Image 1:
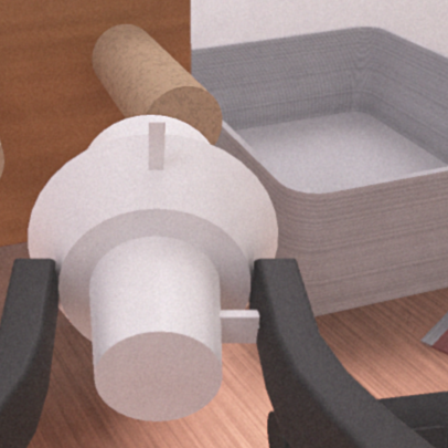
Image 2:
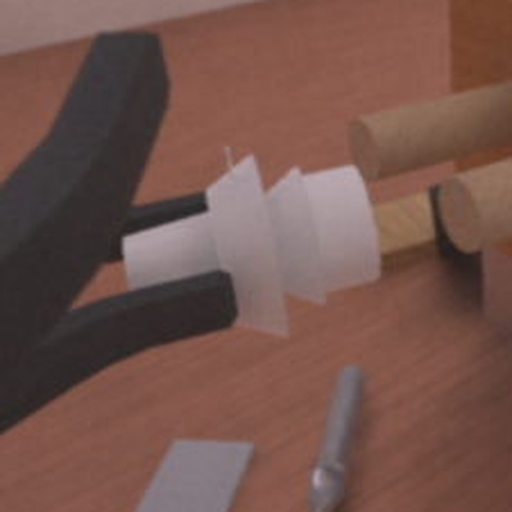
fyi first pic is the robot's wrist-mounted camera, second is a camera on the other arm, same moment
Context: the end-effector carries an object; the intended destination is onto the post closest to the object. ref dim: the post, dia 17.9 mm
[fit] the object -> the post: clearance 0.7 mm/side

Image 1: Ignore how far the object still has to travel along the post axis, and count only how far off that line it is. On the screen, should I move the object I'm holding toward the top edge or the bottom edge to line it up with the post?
top

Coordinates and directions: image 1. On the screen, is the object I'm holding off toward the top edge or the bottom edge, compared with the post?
bottom

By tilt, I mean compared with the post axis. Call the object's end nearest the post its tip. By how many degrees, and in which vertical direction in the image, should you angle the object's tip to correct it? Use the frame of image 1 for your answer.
4° down

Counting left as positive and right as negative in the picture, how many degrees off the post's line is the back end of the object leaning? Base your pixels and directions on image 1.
14°

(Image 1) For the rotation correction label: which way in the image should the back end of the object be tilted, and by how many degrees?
Right, 14°

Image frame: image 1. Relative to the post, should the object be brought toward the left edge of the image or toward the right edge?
It should be brought toward the right edge.
